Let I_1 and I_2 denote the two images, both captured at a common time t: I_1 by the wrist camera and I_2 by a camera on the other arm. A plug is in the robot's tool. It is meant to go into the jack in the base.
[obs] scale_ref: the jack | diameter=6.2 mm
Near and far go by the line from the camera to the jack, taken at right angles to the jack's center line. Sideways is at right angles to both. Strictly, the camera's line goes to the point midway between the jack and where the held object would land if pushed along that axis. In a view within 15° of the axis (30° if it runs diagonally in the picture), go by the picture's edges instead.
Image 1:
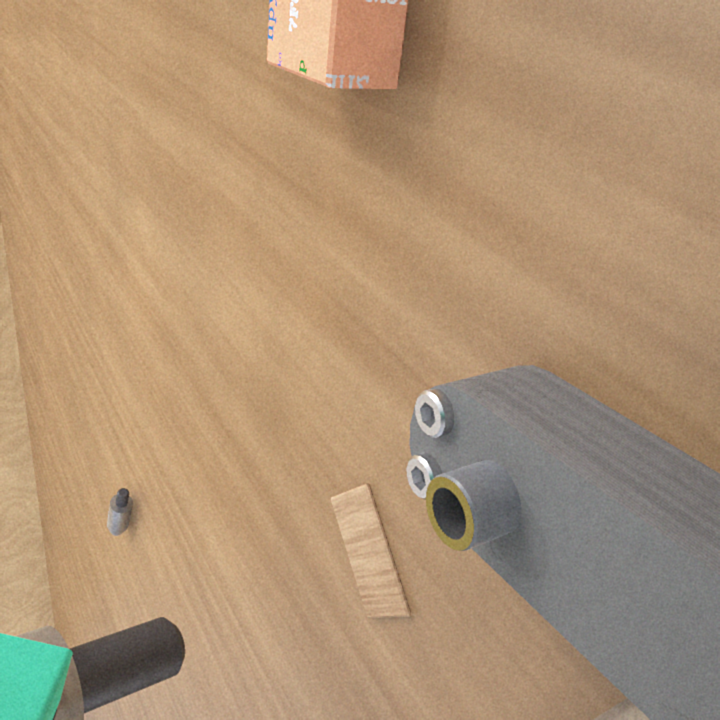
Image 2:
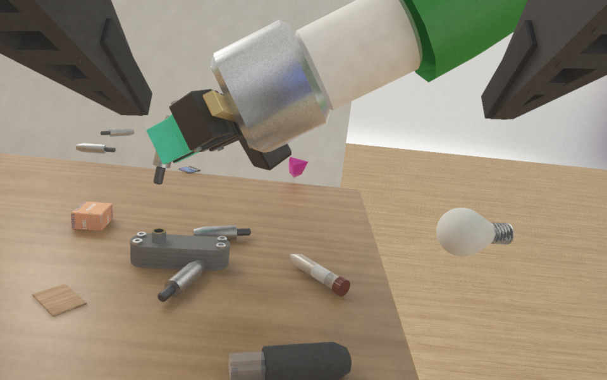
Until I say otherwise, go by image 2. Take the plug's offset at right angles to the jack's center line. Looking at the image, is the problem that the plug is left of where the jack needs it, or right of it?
It's left of it.
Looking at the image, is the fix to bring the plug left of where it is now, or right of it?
The fix is to bring it right.
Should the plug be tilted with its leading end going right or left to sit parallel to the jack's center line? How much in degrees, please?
Right, 11 deg
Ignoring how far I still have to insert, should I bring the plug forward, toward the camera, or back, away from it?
I should bring it back.
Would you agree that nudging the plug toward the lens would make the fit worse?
Yes
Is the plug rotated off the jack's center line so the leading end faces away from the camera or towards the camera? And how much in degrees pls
Towards, 9 deg
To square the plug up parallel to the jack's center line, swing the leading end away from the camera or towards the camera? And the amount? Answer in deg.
Away, 9 deg
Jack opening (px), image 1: [448, 513]
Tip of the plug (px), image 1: [174, 643]
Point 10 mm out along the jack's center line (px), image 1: [376, 539]
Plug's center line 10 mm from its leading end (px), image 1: [70, 683]
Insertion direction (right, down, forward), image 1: [0.85, -0.18, 0.50]
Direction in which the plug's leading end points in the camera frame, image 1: [0.72, -0.07, 0.69]
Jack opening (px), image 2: [158, 230]
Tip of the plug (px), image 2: [157, 183]
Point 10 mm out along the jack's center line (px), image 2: [158, 216]
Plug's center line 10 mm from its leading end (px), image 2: [161, 167]
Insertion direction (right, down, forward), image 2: [-0.10, 0.95, 0.31]
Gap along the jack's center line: 32.7 mm
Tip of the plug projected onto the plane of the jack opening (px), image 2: [157, 233]
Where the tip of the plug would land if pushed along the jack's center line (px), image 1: [444, 539]
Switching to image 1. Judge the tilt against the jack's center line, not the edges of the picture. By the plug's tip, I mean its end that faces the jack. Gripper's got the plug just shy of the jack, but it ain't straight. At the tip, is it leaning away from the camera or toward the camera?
Away
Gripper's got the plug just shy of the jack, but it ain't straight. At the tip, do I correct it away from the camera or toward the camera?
Toward
